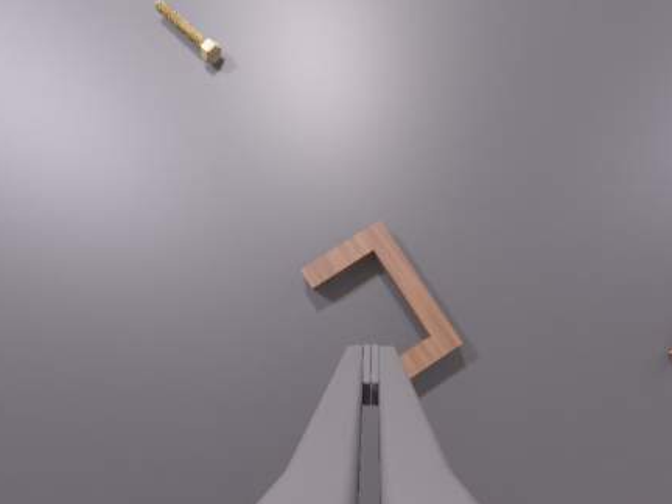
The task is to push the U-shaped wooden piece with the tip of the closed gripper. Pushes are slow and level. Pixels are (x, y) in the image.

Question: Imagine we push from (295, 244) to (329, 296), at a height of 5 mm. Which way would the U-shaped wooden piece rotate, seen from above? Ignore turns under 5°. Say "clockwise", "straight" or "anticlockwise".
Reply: anticlockwise
